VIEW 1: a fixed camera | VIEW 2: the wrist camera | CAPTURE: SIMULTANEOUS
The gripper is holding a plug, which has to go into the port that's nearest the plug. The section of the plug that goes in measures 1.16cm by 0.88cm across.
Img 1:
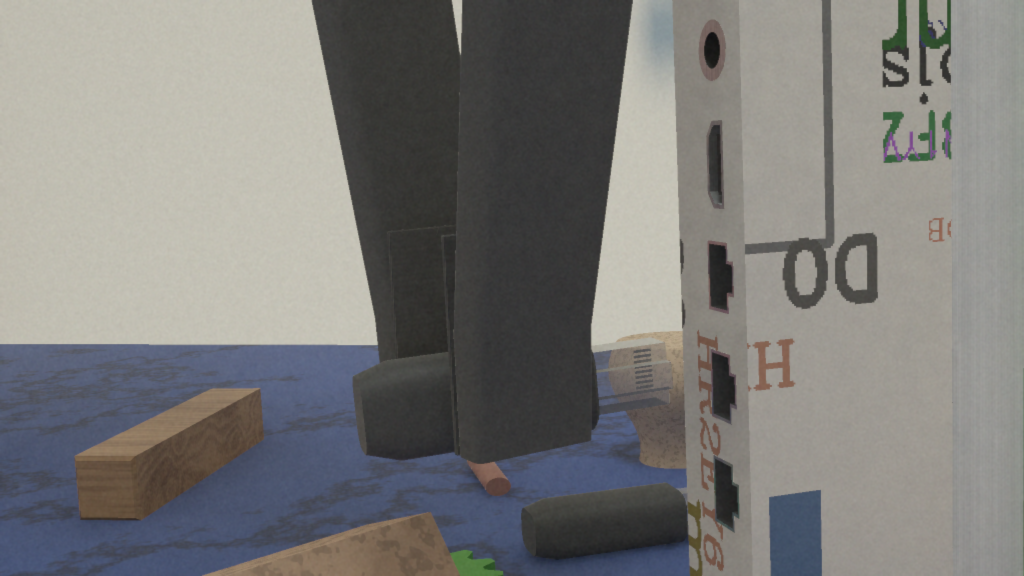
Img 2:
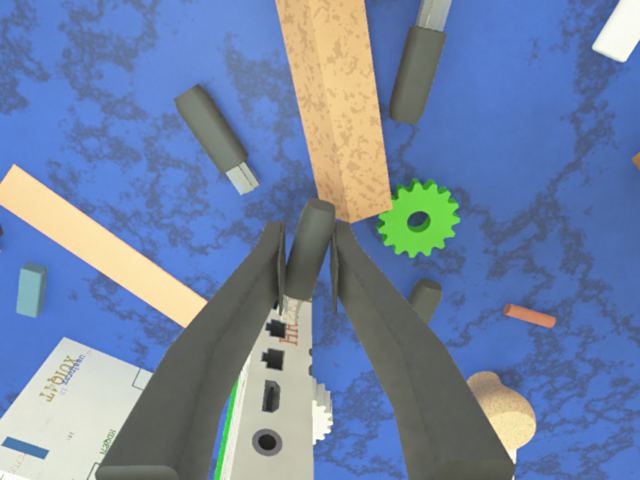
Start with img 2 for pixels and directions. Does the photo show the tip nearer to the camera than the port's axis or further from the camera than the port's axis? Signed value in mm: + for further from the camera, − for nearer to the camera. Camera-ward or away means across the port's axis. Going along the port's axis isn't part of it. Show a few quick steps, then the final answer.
Img 2: tip at (288, 316), port at (278, 328)
Img 1: tip at (661, 370), port at (721, 386)
Let g be the gap along the axis, d the offset away from img 2's camera, and s the offset to the right in img 2
s ≈ 2.9 mm
In img 2 it looks 6.5 mm out along the axis: 0.78 g + 0.62 d - 0.01 s = 6.5
In img 1 it looks -4.2 mm across the axis (down is positive): 0.94 d - 0.35 s = -4.2
Solving: g = 11.1 mm, d = -3.4 mm
Final answer: -3.4

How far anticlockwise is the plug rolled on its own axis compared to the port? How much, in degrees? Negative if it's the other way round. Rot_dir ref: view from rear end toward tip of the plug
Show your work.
Across its tip, its midline runs from (278, 314) to (297, 318)
Matched to the port, that would run from (278, 314) to (297, 318)
So it's rolled about 0°
Final answer: 0

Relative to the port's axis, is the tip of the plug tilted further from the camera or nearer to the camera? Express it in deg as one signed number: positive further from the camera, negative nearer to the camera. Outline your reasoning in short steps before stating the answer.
If it were straight, the plug would be seen about 53° from end-on
It's seen about 56° from end-on
Its rear end leans 56 - 53 = 3° further from the camera, so its tip points nearer to the camera
Final answer: -3

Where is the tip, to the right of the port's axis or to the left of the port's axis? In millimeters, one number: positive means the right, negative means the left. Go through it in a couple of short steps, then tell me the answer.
Tip at (288, 316), port at (278, 328)
Gap along the axis ≈ 11.0 mm
Pushed straight in, it lands at (282, 334)
Its miss has a component of 6.0 px to the right
Scale that way ≈ 2.1 px/mm
Offset = 6.0 / 2.1 = 2.9 mm
Final answer: 2.9

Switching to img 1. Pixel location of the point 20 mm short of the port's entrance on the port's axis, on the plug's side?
(621, 397)

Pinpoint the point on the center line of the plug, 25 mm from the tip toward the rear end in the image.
(533, 389)

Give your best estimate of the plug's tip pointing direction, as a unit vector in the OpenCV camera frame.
[0.96, -0.12, 0.26]

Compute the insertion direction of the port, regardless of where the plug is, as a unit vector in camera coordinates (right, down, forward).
[0.96, -0.08, 0.28]

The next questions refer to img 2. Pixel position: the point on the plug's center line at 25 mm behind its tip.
(302, 270)

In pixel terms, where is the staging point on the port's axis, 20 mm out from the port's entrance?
(287, 295)

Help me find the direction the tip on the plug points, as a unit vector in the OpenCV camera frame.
[-0.28, 0.88, 0.39]

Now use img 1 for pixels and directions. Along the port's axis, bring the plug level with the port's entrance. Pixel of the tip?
(714, 364)
